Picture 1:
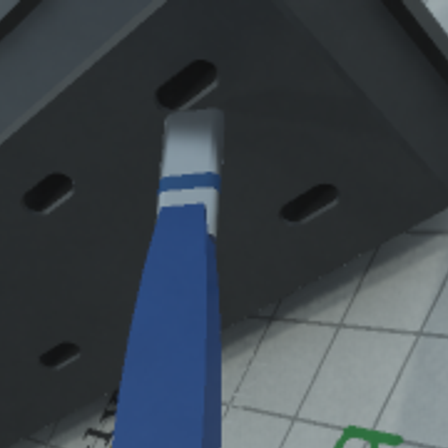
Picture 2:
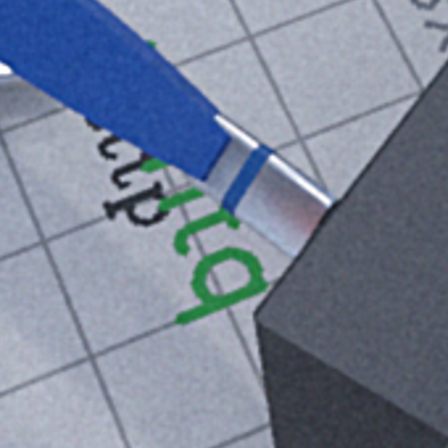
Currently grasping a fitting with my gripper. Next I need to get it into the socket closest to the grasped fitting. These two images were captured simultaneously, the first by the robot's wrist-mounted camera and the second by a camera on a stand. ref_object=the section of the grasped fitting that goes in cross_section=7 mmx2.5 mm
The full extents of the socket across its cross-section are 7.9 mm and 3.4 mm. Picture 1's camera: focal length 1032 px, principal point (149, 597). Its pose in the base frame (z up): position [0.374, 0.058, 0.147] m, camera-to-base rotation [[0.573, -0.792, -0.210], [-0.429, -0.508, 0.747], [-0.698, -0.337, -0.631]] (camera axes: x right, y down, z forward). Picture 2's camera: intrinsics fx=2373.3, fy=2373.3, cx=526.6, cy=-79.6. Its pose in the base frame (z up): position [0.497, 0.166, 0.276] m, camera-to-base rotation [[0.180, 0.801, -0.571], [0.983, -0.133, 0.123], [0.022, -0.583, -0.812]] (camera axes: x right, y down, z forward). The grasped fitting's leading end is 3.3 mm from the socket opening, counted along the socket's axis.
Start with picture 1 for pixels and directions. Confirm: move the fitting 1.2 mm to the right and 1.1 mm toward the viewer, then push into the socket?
No. That move goes the wrong way. Swing the fitting's rear end 13° toward the viewer, pivoting on its leading end. Roll it 29° anticlockwise, as seen from its rear end. Move the fitting 1.2 mm to the left and 1.1 mm toward the viewer. Then guide it straight in.
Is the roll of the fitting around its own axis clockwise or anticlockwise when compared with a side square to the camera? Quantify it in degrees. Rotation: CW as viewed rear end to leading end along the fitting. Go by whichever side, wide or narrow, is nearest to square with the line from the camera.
Anticlockwise, 17°
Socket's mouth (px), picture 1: (186, 87)
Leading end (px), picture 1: (195, 117)
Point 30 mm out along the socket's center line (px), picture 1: (170, 297)
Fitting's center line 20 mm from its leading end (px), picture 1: (181, 280)
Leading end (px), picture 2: (319, 232)
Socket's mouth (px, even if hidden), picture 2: (350, 240)
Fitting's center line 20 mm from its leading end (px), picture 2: (169, 120)
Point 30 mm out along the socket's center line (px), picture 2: (80, 83)
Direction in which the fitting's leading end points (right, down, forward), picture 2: [0.74, 0.46, -0.49]
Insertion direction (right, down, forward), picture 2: [0.85, 0.44, -0.29]
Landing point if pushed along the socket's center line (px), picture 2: (350, 250)
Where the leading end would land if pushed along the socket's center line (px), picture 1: (196, 96)
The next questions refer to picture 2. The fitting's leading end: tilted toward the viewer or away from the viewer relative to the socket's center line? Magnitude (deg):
Toward, 12°
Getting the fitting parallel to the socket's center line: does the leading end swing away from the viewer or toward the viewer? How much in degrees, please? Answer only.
Away, 12°
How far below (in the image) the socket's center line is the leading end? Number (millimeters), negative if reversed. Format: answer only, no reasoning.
+0.7
